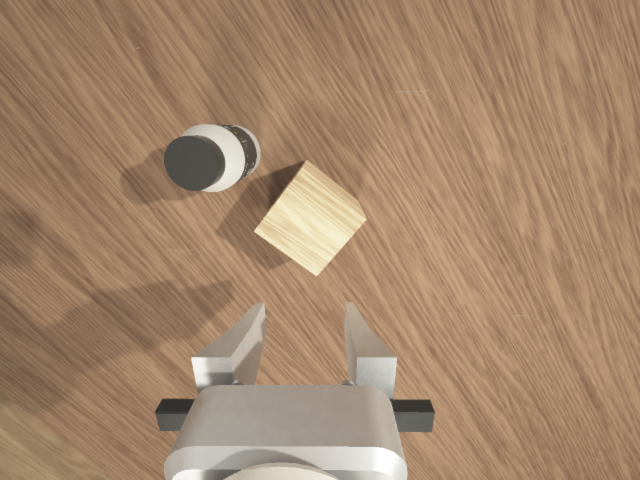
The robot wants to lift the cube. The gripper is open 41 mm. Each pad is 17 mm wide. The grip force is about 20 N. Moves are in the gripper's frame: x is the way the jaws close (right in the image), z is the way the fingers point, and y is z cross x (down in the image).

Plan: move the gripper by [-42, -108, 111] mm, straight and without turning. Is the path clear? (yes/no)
no
